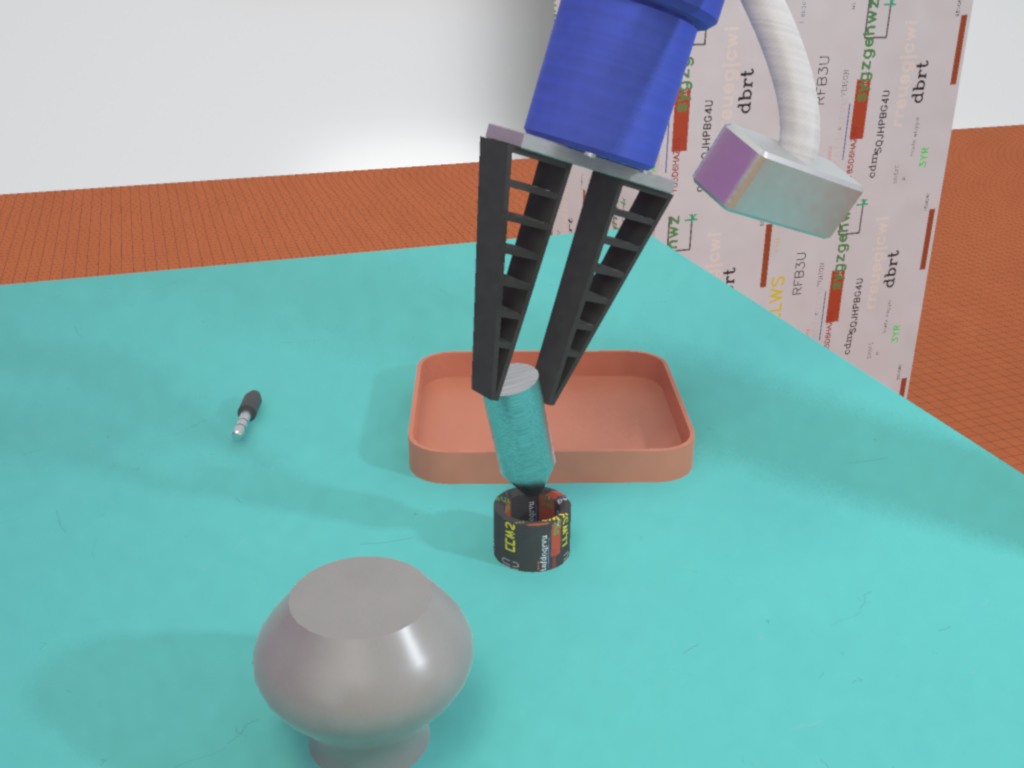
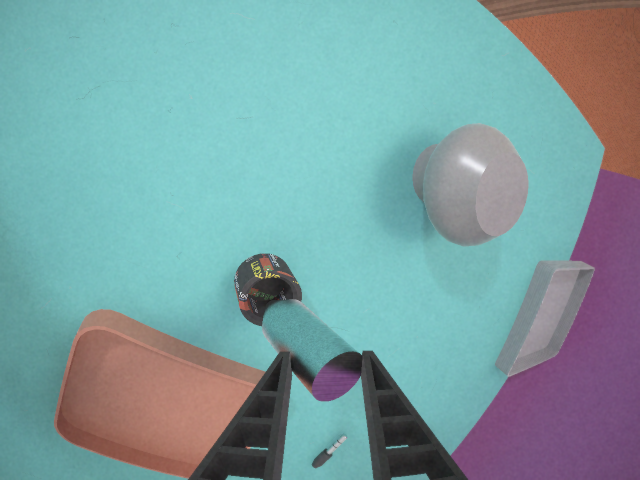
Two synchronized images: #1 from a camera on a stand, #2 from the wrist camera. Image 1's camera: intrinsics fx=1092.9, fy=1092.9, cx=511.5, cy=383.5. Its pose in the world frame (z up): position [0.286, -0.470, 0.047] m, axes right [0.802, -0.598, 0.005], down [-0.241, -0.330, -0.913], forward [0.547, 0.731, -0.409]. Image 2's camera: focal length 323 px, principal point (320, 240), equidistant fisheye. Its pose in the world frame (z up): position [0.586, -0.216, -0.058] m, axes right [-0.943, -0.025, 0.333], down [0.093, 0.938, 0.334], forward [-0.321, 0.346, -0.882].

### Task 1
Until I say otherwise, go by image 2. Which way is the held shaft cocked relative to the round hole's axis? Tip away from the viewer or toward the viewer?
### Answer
toward
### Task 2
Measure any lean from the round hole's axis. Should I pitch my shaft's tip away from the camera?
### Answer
Yes.
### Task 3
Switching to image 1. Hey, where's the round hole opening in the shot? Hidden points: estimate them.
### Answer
(532, 504)
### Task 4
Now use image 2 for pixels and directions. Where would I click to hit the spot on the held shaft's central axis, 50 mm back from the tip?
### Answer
(323, 361)
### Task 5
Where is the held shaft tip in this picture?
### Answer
(272, 307)
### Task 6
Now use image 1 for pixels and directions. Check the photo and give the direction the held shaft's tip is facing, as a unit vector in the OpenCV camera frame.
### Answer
[0.18, 0.83, 0.52]
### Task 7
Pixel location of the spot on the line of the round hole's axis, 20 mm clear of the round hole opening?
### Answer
(532, 466)
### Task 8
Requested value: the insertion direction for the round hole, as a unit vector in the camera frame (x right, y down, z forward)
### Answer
[0.00, 0.91, 0.41]
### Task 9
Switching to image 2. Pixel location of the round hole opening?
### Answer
(271, 300)
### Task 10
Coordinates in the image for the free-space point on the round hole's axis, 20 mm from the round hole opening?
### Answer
(279, 320)
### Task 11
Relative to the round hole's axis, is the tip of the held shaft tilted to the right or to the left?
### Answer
left
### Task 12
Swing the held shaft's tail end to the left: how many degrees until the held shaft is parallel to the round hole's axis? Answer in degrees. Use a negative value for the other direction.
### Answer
13
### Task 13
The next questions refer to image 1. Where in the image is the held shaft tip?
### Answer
(533, 490)
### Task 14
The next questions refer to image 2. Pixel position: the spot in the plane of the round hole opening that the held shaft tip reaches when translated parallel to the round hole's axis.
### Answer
(269, 301)
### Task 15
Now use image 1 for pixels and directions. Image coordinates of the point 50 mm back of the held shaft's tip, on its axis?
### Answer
(513, 401)
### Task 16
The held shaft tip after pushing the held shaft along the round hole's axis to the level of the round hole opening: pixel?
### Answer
(532, 503)
